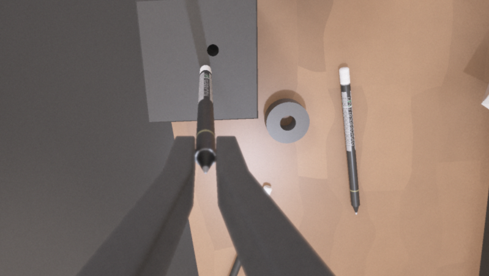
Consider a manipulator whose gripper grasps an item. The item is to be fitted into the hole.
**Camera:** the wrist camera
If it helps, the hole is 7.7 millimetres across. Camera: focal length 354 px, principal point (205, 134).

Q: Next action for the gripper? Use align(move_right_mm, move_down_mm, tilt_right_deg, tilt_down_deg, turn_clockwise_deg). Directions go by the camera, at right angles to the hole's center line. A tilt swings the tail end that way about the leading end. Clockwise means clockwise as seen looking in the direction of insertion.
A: align(4.5, -12.1, -2, -6, 0)
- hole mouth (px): (212, 50)
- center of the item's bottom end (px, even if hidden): (205, 70)
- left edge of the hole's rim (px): (206, 50)
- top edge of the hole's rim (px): (212, 44)
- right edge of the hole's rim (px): (218, 50)
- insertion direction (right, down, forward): [0.04, -0.31, 0.95]
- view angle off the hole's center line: 5°
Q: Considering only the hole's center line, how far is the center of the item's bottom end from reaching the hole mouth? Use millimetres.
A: Can't tell exactly when looking along the axis: roughly 0 to 24 mm. A look from the side would settle it.
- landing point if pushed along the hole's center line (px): (205, 69)
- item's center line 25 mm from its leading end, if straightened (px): (203, 76)
